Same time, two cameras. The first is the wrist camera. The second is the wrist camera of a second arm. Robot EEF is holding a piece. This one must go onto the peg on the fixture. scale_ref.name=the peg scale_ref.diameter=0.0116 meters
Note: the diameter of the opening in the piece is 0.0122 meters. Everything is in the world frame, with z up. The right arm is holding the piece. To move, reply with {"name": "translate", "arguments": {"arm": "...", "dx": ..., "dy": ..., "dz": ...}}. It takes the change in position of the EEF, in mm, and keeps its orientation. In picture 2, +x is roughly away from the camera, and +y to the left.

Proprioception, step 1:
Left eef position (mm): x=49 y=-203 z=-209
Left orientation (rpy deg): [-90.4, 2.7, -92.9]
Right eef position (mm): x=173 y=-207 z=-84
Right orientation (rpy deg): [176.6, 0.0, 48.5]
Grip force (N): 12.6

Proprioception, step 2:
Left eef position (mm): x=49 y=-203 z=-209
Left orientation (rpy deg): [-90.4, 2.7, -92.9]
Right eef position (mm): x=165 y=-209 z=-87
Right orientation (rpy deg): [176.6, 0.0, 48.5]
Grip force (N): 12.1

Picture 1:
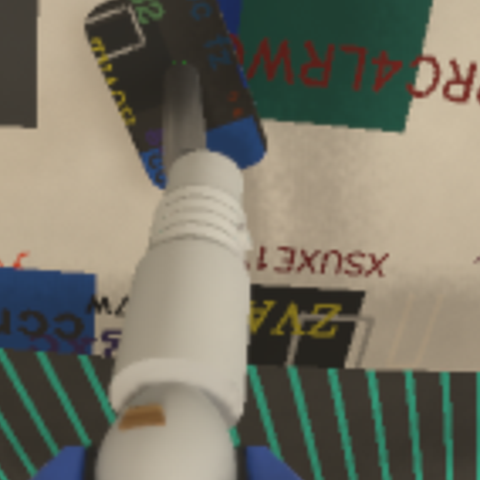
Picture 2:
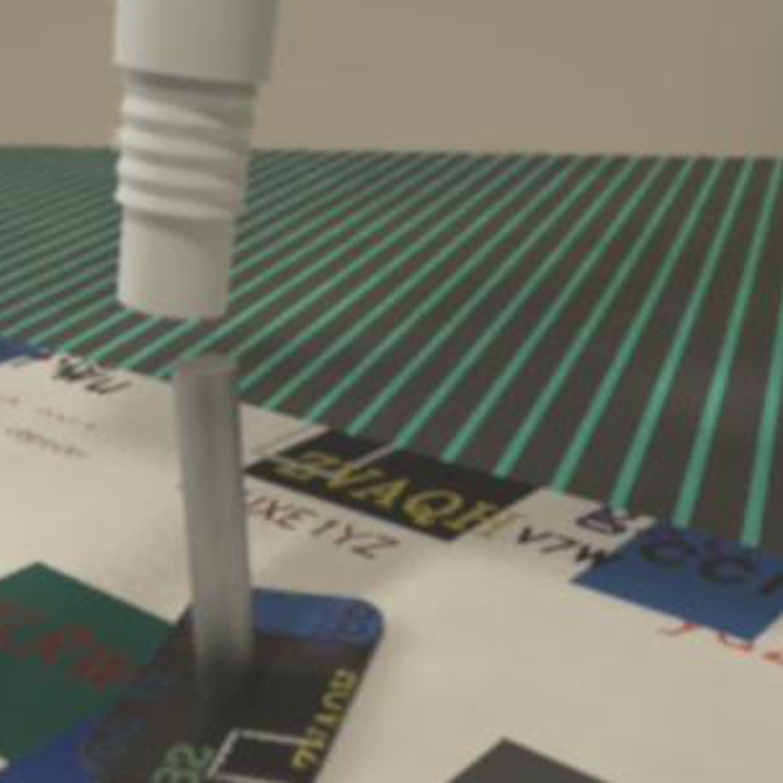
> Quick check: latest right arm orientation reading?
[176.6, 0.0, 48.5]

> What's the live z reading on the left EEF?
-209 mm
